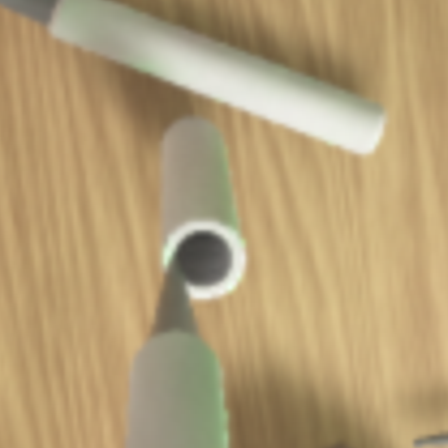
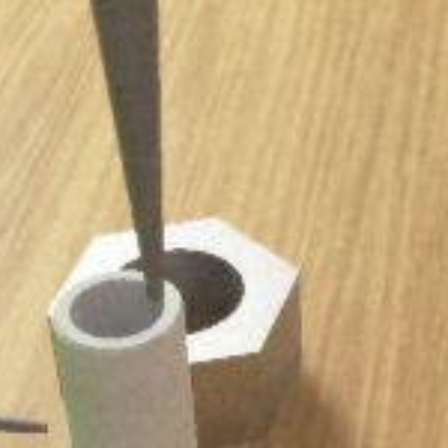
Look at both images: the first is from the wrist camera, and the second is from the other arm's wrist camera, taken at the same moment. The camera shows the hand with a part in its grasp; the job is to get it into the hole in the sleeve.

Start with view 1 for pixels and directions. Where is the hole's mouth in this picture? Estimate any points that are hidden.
(202, 259)
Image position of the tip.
(173, 260)
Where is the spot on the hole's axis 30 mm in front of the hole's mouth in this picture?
(208, 325)
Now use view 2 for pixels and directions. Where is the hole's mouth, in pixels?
(116, 308)
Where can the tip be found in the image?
(156, 295)
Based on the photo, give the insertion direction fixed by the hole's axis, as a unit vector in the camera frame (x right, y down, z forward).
[0.09, 0.74, 0.66]
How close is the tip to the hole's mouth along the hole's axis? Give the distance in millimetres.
2 mm
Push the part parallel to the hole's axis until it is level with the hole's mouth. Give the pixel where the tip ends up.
(158, 318)
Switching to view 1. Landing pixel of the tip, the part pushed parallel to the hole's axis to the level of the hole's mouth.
(173, 255)
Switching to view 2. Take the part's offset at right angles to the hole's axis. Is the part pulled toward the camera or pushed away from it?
pulled
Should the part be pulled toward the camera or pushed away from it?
pushed
